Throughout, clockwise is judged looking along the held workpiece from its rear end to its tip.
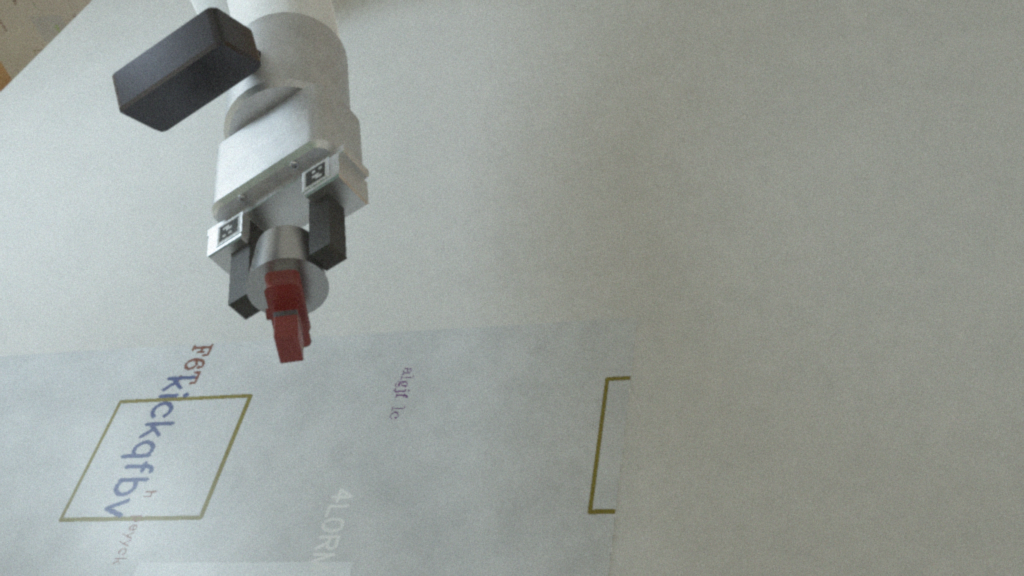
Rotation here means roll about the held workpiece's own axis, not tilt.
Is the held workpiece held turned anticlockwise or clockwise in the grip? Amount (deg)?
Anticlockwise, 30°
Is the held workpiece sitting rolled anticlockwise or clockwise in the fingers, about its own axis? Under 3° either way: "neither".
Anticlockwise
